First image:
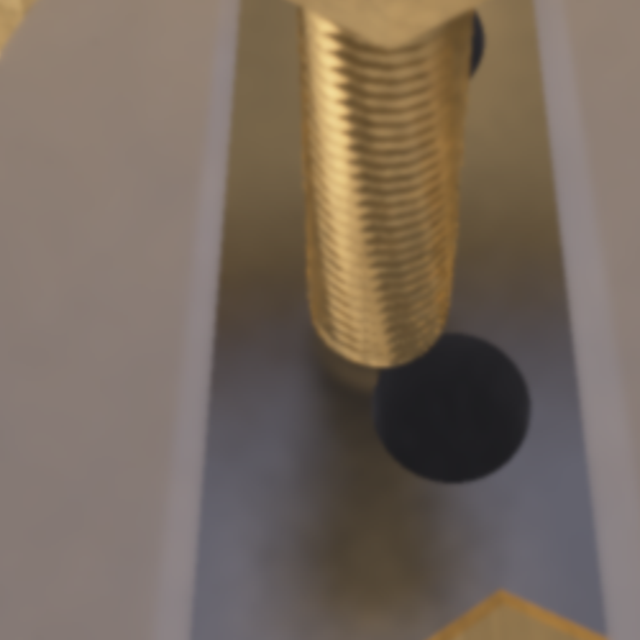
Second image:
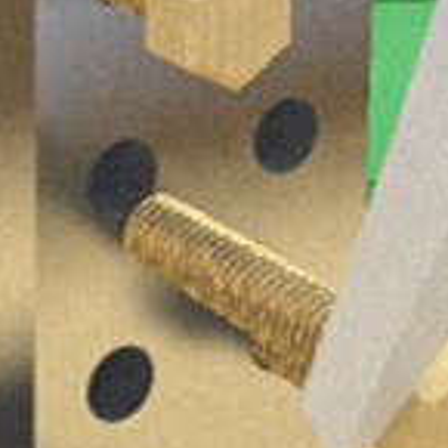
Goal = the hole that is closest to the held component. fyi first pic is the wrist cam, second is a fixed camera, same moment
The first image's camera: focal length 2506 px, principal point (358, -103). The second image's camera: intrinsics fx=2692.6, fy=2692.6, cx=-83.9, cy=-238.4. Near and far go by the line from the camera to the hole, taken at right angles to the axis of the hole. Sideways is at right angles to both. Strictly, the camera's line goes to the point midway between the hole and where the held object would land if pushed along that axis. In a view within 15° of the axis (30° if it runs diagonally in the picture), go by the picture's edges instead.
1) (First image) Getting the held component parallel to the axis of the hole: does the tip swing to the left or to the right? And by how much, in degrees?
0°
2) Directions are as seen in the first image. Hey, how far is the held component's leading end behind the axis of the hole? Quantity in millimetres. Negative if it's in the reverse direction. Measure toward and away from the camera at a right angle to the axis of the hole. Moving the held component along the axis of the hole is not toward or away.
+8.2
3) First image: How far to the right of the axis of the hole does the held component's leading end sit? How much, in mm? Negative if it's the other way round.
-6.3
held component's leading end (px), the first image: (380, 302)
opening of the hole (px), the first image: (451, 406)
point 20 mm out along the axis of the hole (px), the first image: (459, 308)
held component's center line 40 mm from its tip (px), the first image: (384, 71)
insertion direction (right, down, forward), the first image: [0.00, 0.54, 0.84]
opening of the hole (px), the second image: (122, 179)
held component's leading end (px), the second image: (154, 228)
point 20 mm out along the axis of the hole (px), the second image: (200, 225)
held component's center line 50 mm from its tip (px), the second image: (364, 357)
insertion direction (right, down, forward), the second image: [-0.51, -0.21, 0.83]
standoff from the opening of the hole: 1.4 mm
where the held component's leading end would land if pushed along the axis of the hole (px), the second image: (149, 225)
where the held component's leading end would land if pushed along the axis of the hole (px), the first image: (379, 309)
